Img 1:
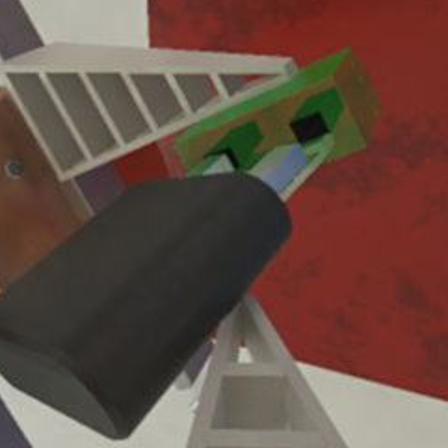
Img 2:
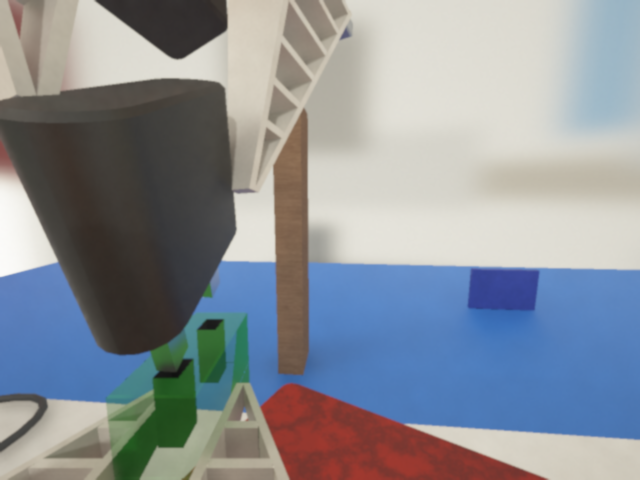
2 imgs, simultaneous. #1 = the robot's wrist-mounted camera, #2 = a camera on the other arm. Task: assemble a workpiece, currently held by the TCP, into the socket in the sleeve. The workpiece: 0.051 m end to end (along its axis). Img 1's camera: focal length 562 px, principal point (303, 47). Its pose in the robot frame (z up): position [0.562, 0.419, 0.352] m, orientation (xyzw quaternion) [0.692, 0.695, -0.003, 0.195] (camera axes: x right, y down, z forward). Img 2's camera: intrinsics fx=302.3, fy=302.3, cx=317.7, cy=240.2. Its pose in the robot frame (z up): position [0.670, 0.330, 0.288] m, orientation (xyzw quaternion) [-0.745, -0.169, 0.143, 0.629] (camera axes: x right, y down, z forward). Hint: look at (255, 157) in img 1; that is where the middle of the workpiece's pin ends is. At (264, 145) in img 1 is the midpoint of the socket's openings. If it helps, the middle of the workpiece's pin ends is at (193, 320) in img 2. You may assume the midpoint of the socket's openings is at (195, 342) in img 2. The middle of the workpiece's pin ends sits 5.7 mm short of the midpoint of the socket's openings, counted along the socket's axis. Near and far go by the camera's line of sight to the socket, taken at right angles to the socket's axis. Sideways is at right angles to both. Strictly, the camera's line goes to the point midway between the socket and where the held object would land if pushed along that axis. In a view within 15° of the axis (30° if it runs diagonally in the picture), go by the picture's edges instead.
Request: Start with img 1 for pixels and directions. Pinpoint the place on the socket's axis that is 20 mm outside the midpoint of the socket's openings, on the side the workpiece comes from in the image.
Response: (228, 193)
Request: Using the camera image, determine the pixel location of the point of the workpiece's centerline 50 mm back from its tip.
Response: (35, 371)
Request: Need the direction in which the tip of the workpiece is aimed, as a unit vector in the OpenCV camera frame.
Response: [0.54, -0.45, 0.71]
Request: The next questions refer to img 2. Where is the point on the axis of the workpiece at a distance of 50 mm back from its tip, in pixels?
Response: (147, 94)
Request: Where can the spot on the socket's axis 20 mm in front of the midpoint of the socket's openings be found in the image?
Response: (190, 263)
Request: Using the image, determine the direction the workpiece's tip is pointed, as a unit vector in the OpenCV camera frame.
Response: [-0.07, 0.85, 0.52]
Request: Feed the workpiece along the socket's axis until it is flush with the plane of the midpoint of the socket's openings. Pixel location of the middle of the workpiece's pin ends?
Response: (195, 342)
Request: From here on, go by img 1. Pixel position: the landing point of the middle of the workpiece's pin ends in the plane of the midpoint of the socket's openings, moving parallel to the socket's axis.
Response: (264, 145)
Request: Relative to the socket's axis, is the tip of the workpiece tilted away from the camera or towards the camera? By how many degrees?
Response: towards, 23 degrees
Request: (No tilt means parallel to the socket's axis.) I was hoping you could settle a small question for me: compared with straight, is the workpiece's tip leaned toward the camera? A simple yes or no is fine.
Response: Yes
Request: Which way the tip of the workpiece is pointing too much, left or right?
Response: It points too much to the right.
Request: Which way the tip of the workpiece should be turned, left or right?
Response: It should be turned to the left.
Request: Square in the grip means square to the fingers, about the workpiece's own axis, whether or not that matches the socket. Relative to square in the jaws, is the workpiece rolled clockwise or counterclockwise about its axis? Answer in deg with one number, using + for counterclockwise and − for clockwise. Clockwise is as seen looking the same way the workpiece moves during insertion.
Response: 33
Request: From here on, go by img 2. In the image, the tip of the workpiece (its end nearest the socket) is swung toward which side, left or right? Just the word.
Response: right
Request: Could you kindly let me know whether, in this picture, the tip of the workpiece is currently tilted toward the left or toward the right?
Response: The tip is tilted toward the right.
